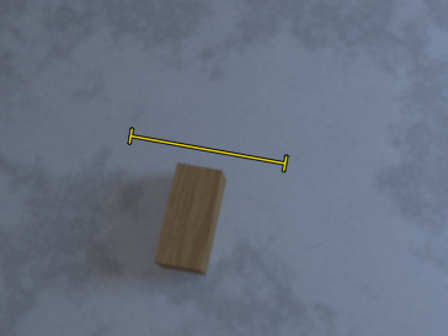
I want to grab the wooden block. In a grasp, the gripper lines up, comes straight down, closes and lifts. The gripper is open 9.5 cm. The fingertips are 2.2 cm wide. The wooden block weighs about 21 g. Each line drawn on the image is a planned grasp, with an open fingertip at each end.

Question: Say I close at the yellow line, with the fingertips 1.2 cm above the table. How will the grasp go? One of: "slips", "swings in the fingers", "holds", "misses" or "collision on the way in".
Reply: misses
